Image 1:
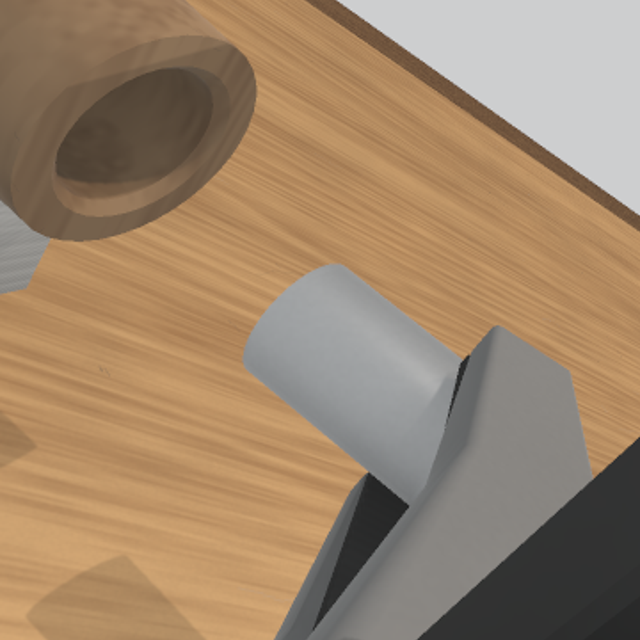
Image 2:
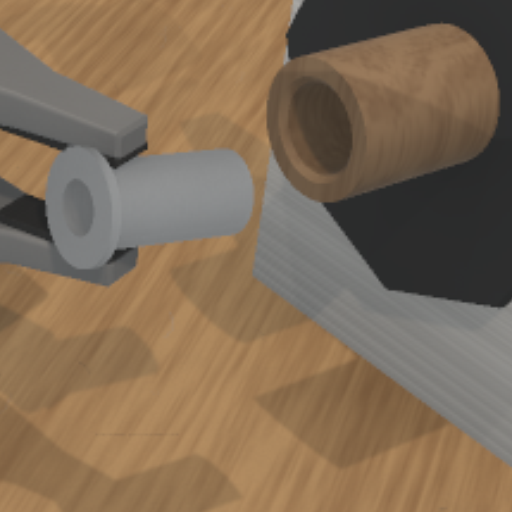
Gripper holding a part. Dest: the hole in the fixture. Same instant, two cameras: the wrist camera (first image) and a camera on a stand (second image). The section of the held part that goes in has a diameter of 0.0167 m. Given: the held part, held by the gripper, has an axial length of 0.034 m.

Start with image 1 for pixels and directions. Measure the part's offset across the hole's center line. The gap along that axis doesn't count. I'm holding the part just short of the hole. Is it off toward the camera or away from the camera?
It's off away from the camera.

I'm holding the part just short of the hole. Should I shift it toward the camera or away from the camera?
I should shift it toward the camera.

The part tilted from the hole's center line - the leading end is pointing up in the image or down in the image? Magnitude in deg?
down, 3.9°

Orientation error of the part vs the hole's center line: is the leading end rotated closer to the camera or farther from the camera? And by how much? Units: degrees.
farther, 7.3°

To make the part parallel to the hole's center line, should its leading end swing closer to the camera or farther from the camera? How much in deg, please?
closer, 7.3°
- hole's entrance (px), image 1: (149, 145)
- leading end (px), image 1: (299, 319)
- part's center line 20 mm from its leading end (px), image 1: (426, 422)
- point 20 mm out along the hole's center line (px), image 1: (277, 265)
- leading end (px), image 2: (226, 191)
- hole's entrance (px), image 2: (314, 130)
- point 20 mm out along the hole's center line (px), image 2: (236, 152)
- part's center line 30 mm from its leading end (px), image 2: (96, 206)
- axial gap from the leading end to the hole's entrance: 24 mm
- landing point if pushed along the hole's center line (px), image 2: (321, 164)
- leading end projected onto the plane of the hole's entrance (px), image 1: (153, 181)
